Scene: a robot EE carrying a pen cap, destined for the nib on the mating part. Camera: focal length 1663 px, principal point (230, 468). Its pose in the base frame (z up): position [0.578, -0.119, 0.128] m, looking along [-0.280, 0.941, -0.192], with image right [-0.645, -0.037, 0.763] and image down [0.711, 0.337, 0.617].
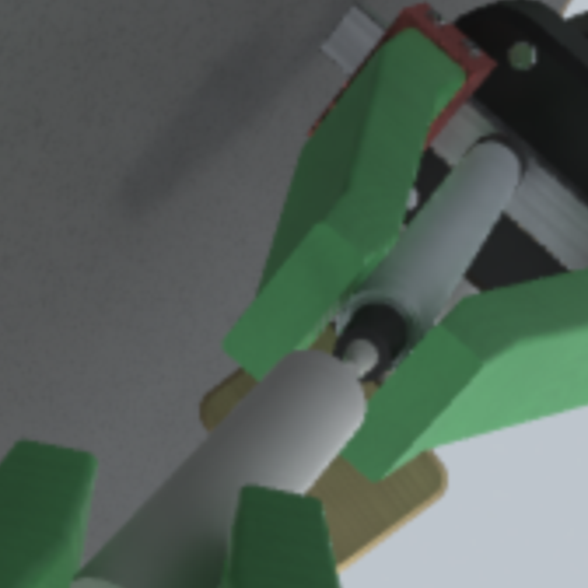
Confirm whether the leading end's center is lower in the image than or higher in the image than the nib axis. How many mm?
Higher, 4.5 mm

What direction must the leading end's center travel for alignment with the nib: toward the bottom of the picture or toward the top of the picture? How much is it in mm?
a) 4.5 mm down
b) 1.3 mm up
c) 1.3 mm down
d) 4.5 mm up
a

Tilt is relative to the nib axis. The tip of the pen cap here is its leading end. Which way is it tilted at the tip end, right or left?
right

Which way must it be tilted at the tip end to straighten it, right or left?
left

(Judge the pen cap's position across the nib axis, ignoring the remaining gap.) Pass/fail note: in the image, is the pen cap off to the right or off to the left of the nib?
Off to the right

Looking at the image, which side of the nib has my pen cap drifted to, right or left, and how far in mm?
Right, 1.2 mm

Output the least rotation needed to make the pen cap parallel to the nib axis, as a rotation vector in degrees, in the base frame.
[-1, -5, -15]

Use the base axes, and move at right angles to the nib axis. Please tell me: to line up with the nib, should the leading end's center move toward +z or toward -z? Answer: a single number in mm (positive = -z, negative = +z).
-1.2

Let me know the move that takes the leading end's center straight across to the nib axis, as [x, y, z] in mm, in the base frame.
[3.1, 3.3, 1.2]

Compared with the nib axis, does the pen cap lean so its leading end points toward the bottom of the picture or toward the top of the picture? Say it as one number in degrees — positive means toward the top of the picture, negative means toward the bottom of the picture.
11.4

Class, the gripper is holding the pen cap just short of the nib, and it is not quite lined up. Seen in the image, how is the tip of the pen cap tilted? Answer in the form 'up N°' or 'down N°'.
up 11.4°
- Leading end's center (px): (319, 393)
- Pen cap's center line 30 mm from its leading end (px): (179, 551)
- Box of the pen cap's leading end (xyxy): [272, 347, 366, 438]
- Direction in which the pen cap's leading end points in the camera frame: [0.46, -0.51, 0.73]
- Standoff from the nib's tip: 20.8 mm
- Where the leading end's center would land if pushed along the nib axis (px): (361, 335)
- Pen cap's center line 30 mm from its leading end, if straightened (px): (238, 504)
